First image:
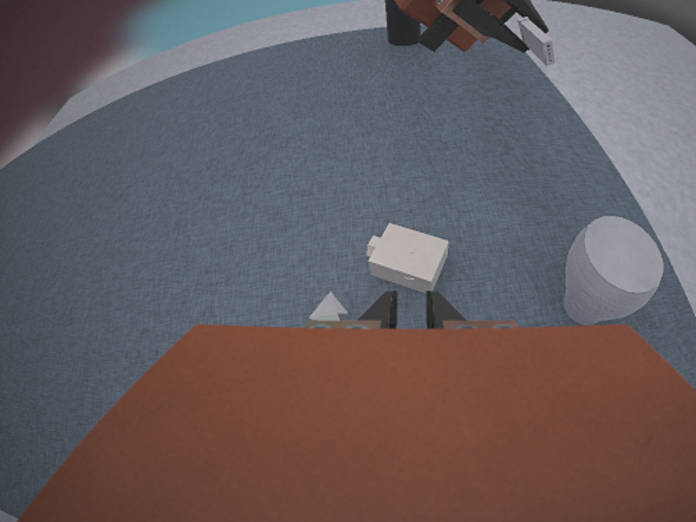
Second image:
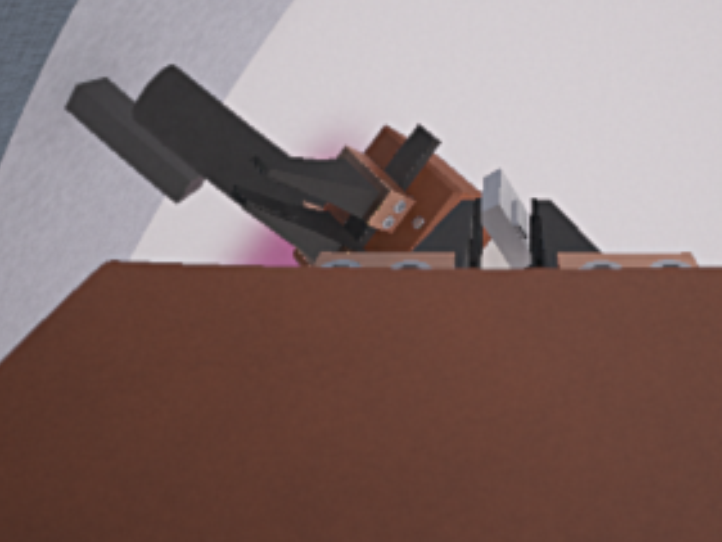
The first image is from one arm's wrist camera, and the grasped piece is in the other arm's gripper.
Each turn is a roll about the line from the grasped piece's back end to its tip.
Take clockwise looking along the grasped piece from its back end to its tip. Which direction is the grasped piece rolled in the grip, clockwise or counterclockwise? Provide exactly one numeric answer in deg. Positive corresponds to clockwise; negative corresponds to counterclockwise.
-29.8
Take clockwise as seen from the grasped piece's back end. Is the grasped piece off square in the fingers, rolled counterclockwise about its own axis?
yes
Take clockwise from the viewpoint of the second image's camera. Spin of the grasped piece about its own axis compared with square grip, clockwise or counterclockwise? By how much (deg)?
29.8 degrees counterclockwise
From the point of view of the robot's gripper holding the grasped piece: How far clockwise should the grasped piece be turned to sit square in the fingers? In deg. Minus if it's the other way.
29.8
